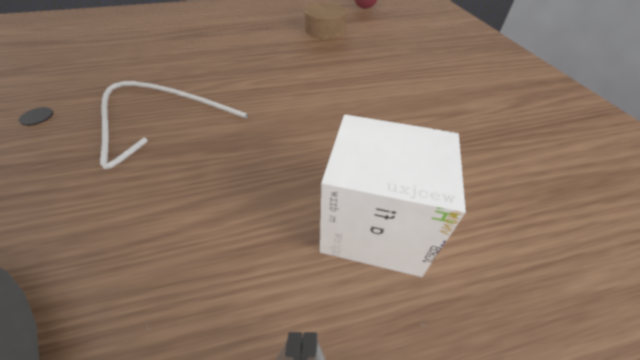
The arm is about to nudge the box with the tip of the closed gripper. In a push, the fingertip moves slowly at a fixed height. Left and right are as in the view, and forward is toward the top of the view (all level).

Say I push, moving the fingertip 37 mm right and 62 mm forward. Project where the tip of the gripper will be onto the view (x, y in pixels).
(370, 224)

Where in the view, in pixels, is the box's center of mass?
(384, 197)

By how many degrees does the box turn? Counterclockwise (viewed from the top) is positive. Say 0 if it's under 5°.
0

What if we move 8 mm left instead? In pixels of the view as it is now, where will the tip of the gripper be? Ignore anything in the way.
(283, 345)
